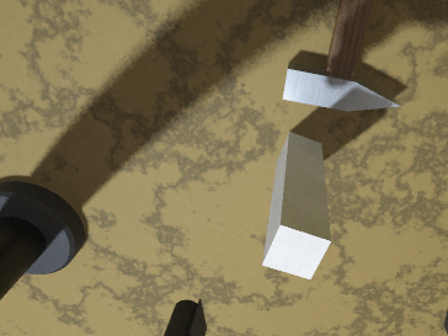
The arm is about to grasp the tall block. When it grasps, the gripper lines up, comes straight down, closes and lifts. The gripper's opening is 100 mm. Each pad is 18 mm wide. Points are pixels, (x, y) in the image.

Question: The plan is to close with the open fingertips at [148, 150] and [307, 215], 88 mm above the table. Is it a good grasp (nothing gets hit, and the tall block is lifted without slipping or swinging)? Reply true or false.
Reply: false
